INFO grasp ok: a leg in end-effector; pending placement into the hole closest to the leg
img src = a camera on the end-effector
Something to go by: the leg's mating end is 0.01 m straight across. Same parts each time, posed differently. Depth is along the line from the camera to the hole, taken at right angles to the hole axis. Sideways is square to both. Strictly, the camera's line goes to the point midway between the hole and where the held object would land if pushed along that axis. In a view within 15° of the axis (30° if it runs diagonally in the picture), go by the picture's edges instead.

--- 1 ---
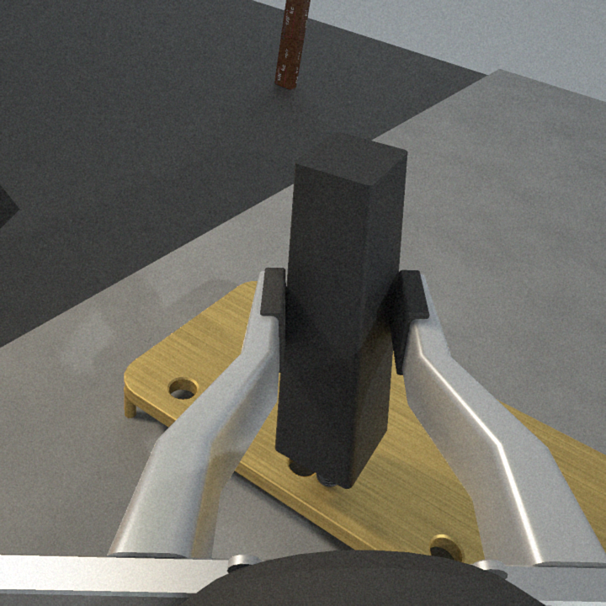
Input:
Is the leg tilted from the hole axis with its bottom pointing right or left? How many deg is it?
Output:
right, 8 deg
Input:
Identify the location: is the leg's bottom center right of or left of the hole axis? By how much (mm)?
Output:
right, 11 mm
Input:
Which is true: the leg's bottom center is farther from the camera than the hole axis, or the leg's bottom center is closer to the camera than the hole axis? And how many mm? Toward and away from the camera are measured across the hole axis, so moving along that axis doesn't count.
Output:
closer, 3 mm
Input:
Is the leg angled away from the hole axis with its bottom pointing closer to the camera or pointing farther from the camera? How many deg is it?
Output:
farther, 6 deg
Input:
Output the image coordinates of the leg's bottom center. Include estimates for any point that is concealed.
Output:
[329, 475]
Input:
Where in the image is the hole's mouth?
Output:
[303, 462]

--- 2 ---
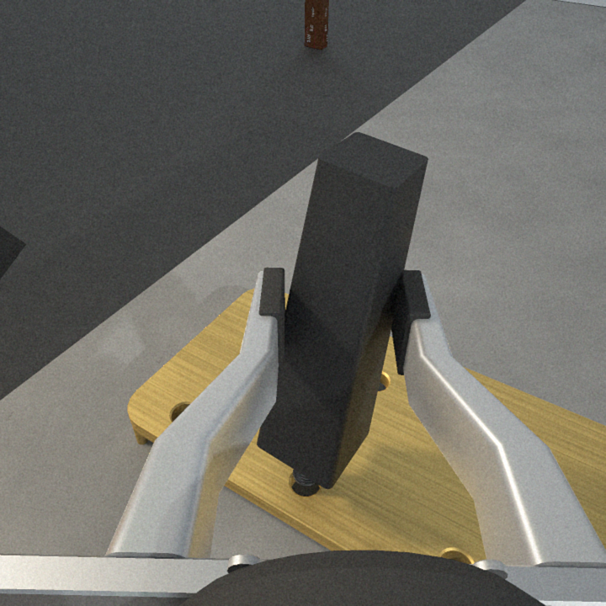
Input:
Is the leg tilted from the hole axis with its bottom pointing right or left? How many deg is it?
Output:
left, 6 deg
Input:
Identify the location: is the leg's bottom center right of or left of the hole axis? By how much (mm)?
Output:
0 mm
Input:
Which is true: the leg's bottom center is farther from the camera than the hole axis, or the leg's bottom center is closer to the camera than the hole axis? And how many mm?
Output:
0 mm
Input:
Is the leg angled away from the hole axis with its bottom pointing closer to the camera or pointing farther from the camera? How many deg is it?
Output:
0 deg
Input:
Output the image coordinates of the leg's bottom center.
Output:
[305, 474]
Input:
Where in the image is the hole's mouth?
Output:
[305, 481]

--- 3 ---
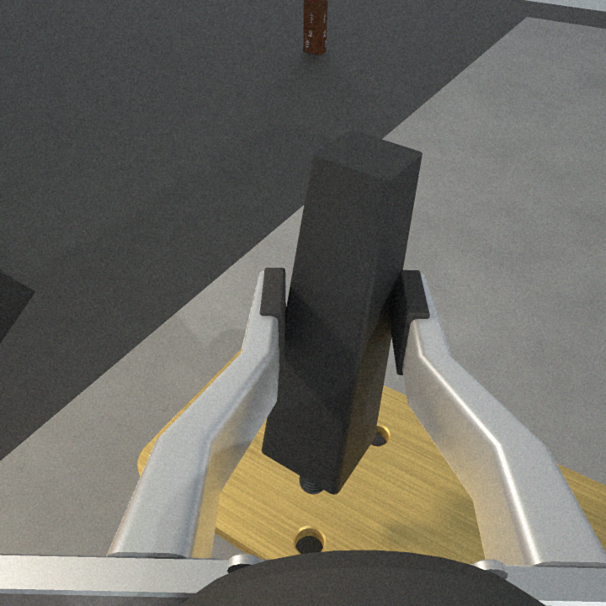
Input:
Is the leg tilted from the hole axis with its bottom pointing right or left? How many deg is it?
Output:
left, 4 deg
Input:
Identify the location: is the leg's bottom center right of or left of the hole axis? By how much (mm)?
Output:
0 mm
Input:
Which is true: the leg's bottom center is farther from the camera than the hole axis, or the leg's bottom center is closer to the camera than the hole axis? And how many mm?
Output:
farther, 7 mm
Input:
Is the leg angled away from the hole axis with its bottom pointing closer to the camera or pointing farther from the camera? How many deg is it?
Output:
closer, 3 deg
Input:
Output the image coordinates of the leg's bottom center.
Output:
[312, 483]
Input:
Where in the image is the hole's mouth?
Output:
[309, 541]

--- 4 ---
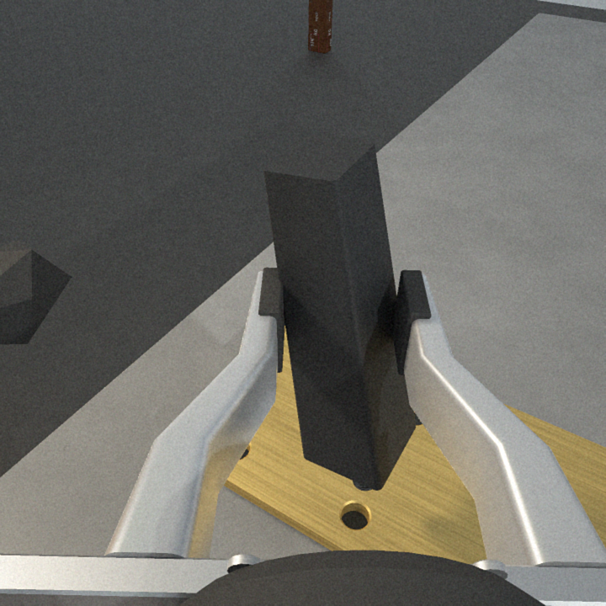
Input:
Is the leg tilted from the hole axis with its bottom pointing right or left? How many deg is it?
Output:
right, 9 deg
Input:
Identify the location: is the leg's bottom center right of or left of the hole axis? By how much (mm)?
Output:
right, 2 mm
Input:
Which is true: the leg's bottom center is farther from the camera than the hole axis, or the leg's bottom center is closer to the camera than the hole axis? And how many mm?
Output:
0 mm
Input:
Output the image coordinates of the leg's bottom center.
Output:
[365, 479]
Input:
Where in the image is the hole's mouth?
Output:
[355, 515]

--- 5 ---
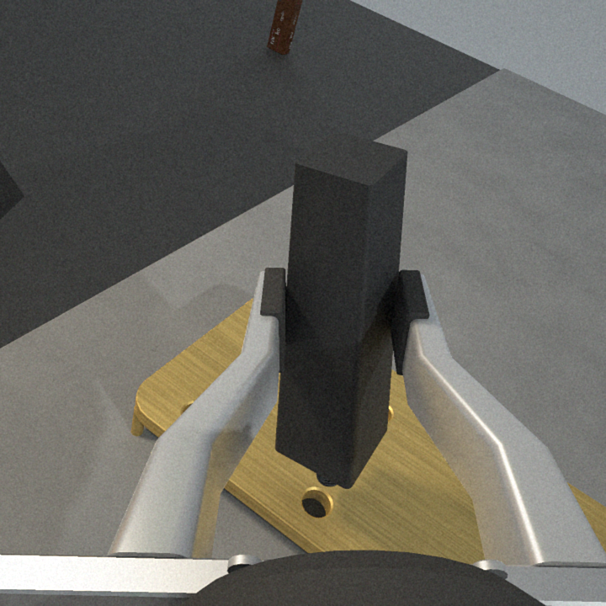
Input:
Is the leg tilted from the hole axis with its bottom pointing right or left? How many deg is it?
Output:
right, 13 deg
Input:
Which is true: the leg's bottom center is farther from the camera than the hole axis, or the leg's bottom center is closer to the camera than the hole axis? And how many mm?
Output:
farther, 5 mm
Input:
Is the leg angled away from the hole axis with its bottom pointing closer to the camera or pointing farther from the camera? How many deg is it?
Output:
farther, 8 deg
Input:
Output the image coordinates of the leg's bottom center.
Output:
[329, 475]
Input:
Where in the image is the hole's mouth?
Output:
[317, 502]

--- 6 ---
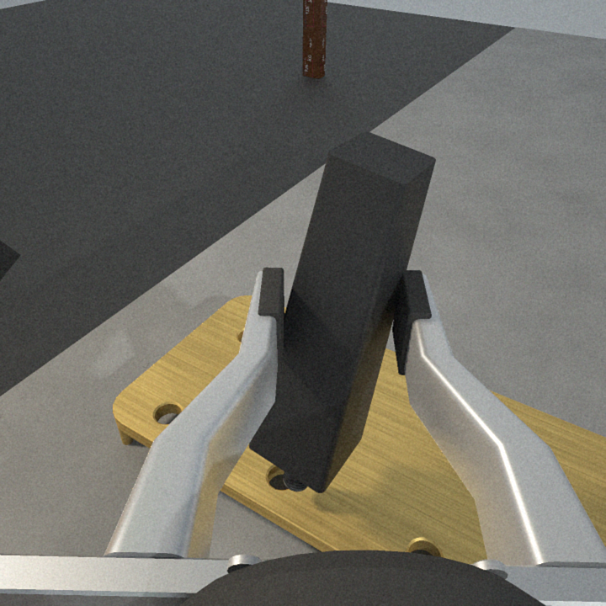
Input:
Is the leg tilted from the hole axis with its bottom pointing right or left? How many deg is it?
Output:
left, 9 deg
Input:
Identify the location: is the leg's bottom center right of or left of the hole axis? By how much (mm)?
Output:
right, 5 mm
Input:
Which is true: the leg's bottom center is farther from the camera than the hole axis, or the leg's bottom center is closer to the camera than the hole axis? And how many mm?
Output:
closer, 8 mm
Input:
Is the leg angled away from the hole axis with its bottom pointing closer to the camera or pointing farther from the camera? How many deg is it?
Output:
farther, 1 deg
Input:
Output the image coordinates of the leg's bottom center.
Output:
[296, 480]
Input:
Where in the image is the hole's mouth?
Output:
[282, 476]

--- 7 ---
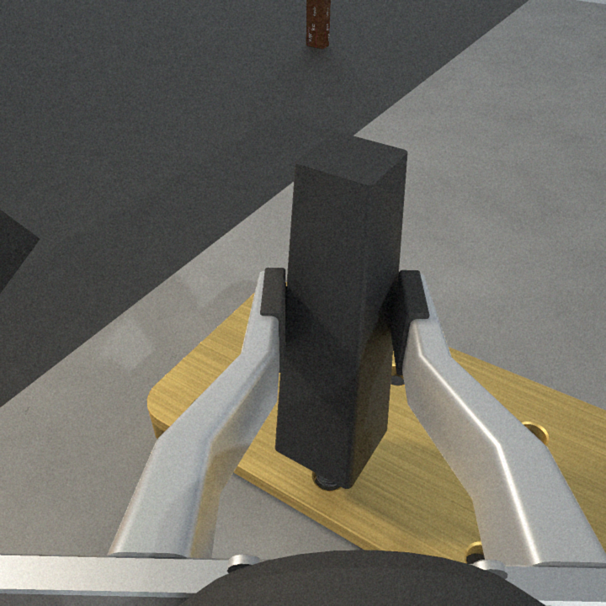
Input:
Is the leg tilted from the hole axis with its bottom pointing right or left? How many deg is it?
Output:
0 deg
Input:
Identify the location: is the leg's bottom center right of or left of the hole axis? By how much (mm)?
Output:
0 mm
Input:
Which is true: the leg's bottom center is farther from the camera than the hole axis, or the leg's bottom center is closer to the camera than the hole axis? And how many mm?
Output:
0 mm
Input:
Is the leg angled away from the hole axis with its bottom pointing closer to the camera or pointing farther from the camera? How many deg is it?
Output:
0 deg
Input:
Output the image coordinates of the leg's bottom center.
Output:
[329, 475]
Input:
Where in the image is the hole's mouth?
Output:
[329, 475]

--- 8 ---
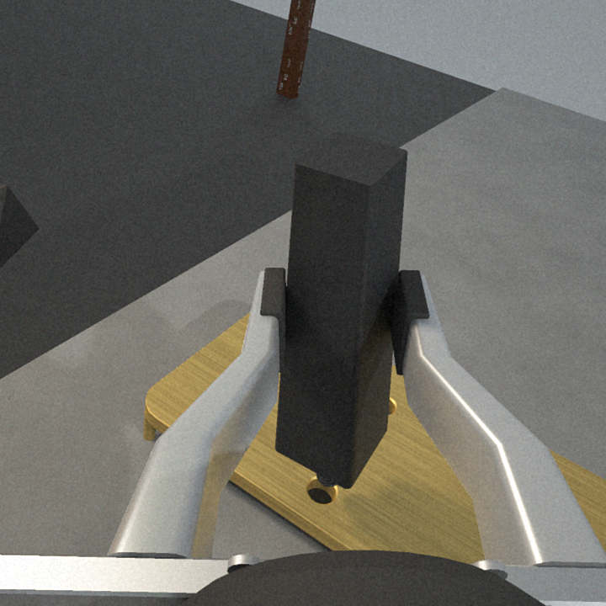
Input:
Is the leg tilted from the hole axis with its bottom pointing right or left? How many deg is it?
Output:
right, 9 deg
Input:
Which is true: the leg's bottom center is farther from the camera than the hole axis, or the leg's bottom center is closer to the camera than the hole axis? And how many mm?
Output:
closer, 2 mm
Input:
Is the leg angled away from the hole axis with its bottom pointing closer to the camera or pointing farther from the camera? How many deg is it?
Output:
farther, 8 deg
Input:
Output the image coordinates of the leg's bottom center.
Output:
[329, 475]
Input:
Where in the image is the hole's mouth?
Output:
[322, 490]
